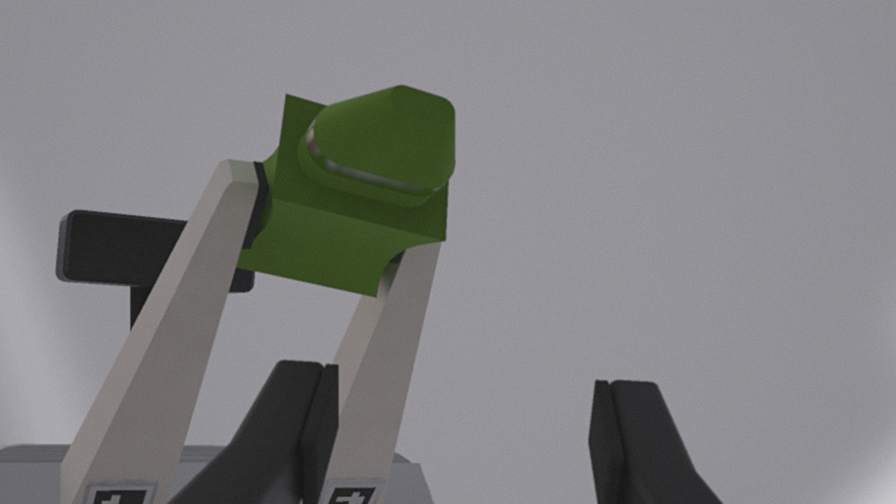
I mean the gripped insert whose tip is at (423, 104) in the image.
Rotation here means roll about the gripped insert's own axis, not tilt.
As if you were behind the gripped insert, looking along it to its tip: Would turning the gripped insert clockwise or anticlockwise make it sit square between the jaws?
clockwise
